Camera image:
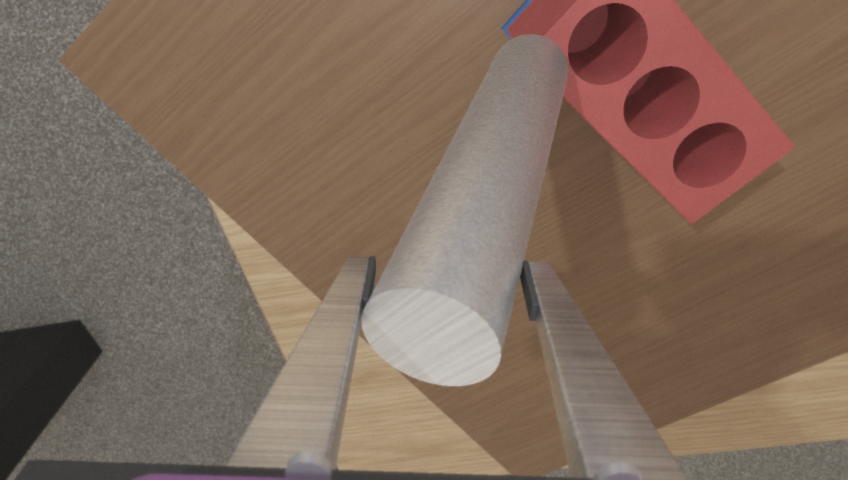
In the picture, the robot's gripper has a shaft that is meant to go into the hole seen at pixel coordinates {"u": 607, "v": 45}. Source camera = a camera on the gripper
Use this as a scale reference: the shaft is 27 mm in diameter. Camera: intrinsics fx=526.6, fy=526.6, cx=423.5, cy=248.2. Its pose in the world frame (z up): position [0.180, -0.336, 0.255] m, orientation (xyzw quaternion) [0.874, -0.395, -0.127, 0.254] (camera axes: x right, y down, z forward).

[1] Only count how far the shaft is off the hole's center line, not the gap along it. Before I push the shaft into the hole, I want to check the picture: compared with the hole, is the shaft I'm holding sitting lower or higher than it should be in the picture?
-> lower
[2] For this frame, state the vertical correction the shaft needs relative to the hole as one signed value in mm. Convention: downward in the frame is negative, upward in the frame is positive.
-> +8 mm
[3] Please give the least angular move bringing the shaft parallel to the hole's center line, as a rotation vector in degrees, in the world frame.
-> [6, 17, 0]
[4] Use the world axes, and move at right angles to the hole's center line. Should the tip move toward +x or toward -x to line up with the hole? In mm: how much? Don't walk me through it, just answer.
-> 24 mm +x
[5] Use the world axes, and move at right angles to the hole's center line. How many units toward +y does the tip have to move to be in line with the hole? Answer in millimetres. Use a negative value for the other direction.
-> -15
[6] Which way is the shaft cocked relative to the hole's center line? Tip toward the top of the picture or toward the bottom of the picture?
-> up
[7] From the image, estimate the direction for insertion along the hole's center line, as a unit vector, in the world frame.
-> [0.00, 0.00, -1.00]
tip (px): (529, 72)
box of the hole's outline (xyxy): [567, 3, 647, 84]
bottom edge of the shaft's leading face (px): (526, 108)
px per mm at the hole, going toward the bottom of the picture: 3.0
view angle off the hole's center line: 20°
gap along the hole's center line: 5 mm
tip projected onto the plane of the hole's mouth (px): (527, 69)
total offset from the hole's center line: 29 mm
